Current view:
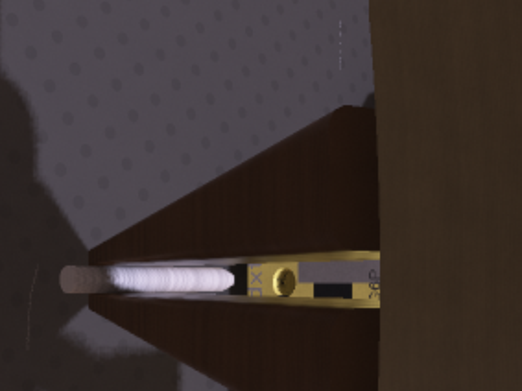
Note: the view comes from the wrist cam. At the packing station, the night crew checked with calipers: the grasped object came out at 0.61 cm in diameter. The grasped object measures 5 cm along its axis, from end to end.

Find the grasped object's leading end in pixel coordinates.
(230, 279)

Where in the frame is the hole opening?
(284, 282)

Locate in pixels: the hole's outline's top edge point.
(284, 269)

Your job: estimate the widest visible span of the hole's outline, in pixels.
26 px

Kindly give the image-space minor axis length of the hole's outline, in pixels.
19 px

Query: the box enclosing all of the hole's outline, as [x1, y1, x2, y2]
[274, 269, 293, 295]

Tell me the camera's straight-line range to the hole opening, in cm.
23.4 cm

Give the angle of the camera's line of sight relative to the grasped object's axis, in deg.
45°

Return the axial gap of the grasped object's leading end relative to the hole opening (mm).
26 mm

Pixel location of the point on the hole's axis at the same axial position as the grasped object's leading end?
(220, 282)

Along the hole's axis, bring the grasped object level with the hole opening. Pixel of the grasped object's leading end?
(293, 279)

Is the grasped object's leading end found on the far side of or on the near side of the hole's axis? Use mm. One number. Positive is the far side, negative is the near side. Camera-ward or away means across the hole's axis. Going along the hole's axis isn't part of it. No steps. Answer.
-3

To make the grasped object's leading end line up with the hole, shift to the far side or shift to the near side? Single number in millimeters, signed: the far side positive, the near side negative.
3

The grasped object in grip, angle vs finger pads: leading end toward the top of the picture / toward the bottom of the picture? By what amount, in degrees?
0°
